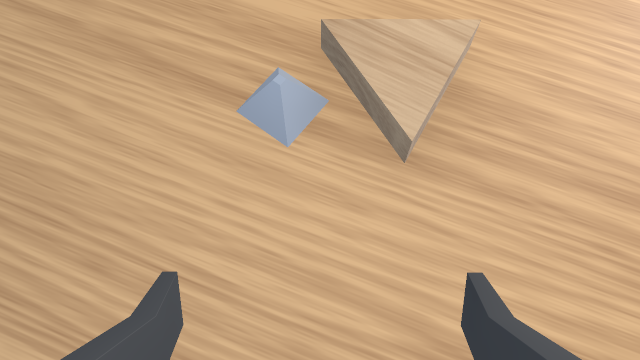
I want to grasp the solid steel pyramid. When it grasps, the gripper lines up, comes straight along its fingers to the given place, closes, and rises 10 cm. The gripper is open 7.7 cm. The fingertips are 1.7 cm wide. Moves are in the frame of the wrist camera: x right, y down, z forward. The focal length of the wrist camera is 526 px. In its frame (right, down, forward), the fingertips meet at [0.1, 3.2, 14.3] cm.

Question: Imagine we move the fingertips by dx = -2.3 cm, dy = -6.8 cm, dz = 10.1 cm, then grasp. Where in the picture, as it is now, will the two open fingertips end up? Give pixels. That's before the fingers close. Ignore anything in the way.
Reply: [188, 103] and [355, 103]

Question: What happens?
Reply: It slips out of the fingers as they lift.

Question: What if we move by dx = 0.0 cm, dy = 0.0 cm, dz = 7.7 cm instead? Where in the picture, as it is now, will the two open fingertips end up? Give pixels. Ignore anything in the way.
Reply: [229, 257] and [413, 257]

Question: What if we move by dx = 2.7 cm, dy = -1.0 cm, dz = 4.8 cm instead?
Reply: [288, 241] and [501, 241]
